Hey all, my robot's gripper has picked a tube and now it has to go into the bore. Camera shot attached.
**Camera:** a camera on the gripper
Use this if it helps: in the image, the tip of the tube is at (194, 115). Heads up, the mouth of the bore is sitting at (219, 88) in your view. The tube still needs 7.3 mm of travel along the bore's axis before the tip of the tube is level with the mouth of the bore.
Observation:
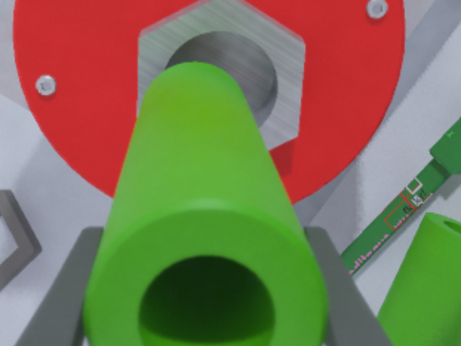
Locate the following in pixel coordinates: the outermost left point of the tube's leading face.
(140, 116)
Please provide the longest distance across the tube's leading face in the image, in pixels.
107 px
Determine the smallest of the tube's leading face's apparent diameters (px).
105 px
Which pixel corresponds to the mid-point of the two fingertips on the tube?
(203, 238)
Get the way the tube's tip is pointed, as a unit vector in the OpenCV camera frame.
[-0.02, -0.20, 0.98]
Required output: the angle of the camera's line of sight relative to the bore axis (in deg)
16.6 deg
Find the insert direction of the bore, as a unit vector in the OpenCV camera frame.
[0.00, -0.33, 0.95]
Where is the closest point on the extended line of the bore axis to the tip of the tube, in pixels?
(220, 96)
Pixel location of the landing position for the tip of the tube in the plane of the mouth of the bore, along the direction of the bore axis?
(194, 106)
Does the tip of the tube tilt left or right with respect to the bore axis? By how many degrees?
Left, 1.4 deg
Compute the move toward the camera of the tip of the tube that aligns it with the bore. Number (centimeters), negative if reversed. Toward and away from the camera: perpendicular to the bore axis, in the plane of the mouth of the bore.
0.5
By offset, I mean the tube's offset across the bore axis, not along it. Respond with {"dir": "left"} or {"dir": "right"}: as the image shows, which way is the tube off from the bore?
{"dir": "left"}
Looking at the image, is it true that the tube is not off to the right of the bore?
Yes
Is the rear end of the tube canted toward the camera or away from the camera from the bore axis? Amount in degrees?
Toward, 7.7 deg
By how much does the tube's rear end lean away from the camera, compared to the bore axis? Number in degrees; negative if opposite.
-7.7
